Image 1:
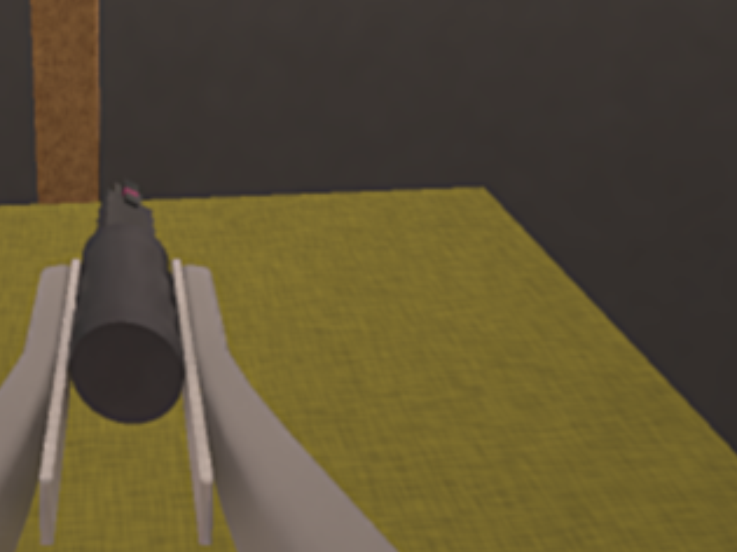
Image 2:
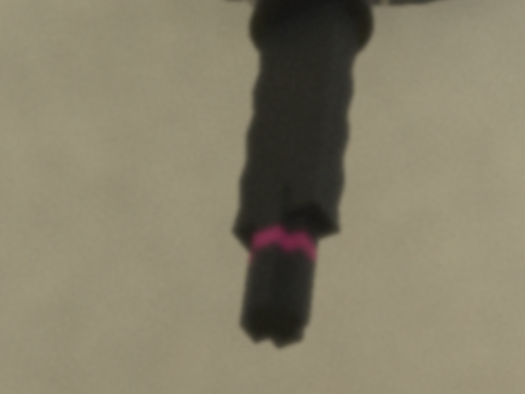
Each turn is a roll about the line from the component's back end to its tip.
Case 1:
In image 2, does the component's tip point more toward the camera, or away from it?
Toward
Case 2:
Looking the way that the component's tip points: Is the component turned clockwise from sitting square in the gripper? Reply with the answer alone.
Yes
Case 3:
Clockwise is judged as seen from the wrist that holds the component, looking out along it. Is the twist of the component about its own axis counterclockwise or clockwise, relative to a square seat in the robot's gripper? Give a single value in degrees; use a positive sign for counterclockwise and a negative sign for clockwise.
-26
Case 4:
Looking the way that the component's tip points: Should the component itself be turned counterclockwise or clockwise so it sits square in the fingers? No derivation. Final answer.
Counterclockwise
